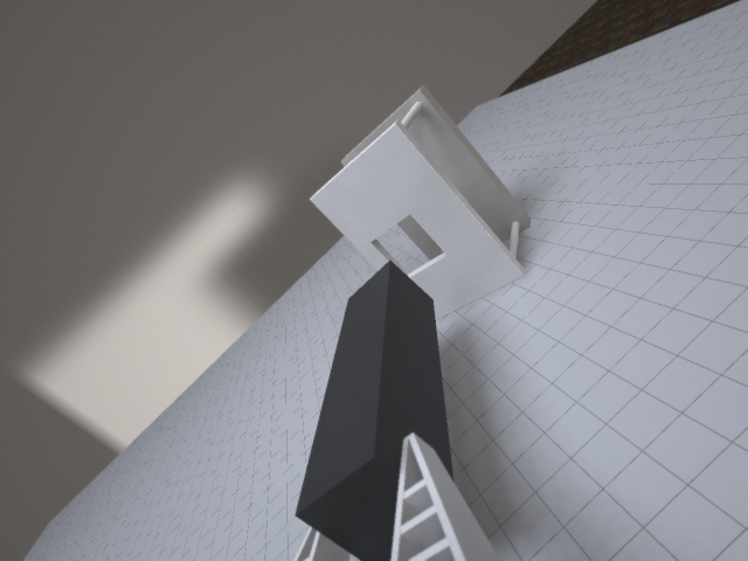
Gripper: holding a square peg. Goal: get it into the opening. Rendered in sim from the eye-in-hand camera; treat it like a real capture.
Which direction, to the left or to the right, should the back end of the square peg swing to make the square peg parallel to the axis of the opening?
left
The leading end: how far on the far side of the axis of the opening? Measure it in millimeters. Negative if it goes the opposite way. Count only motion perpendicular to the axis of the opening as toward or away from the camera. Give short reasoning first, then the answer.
Leading end at (390, 299), opening at (408, 248)
Gap along the axis ≈ 39.4 mm
Pushed straight in, it lands at (408, 257)
Its miss has a component of 7.7 px further from the camera
Scale that way ≈ 1.41 px/mm
Offset = 7.7 / 1.41 = 5.5 mm
Final answer: +5.5
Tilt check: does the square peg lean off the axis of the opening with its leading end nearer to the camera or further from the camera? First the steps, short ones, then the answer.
Leading end at (390, 299)
50 mm back along its center line: (386, 353)
If it were straight, that would be at (360, 369)
The difference has a component of 21.2 px nearer to the camera
At about 1.54 px/mm, that's 21.2 / 1.54 = 13.8 mm
Its back end leans asin(13.8 / 50) = 16° that way, so its leading end points further from the camera
Final answer: further
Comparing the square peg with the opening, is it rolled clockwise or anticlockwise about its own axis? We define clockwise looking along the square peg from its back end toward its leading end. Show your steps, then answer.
Across its leading end, its midline runs from (368, 279) to (411, 317)
Matched to the opening, that would run from (370, 278) to (410, 319)
So it's rolled about 4° anticlockwise
Final answer: anticlockwise
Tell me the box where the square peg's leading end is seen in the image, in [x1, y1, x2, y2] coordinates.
[348, 259, 433, 335]
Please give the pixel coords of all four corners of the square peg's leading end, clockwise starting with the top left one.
(348, 298), (390, 259), (433, 299), (390, 335)
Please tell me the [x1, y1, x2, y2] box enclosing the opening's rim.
[370, 214, 447, 279]
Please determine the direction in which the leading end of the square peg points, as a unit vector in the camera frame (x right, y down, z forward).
[0.06, -0.42, 0.91]
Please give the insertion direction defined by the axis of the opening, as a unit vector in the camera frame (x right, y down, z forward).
[0.29, -0.58, 0.76]
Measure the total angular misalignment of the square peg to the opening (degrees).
18
